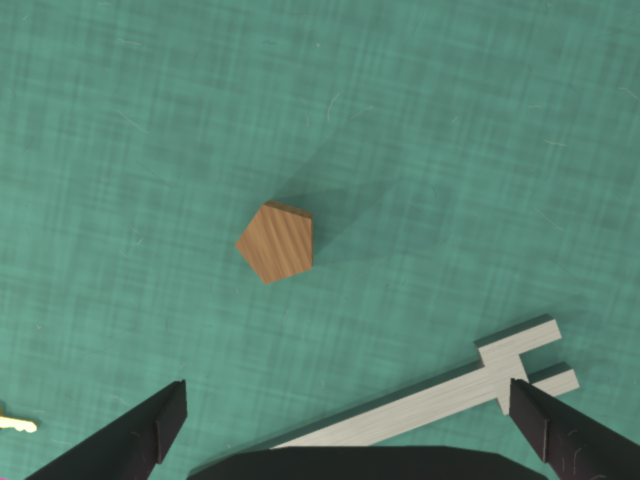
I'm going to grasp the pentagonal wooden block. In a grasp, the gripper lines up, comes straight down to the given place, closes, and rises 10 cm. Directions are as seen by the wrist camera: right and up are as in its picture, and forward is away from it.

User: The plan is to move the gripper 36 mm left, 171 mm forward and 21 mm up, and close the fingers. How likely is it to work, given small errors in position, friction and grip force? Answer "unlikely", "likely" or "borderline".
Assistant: unlikely

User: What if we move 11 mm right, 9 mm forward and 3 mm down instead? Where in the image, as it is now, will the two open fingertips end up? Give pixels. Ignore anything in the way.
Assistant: (228, 400) and (535, 399)

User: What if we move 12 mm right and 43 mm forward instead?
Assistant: (246, 364) and (501, 363)

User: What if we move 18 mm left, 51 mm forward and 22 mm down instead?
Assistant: (174, 414) and (419, 413)

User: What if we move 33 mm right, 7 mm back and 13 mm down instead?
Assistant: (293, 448) and (632, 446)

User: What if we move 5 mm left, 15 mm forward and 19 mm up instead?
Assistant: (183, 326) and (479, 324)

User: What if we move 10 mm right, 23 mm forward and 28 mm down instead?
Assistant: (230, 458) and (513, 457)

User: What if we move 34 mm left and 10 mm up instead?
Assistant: (74, 366) and (395, 364)
